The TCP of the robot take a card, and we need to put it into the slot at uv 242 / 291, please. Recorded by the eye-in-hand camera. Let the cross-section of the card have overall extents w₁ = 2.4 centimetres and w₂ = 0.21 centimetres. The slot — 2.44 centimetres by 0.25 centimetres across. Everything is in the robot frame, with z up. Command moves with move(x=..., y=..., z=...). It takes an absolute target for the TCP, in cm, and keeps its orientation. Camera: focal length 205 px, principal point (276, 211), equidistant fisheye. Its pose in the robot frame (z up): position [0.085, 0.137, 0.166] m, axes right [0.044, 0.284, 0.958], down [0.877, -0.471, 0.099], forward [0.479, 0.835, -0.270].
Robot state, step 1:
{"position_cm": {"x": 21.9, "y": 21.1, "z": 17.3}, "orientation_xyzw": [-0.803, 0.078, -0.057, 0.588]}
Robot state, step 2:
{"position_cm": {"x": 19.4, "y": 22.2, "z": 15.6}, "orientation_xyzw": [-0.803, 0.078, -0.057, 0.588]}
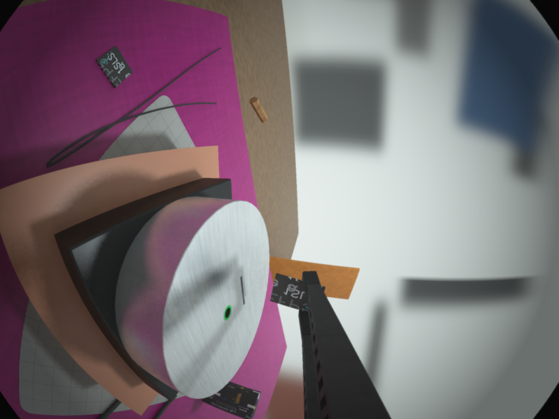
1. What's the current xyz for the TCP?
{"x": 19.4, "y": 22.2, "z": 15.6}
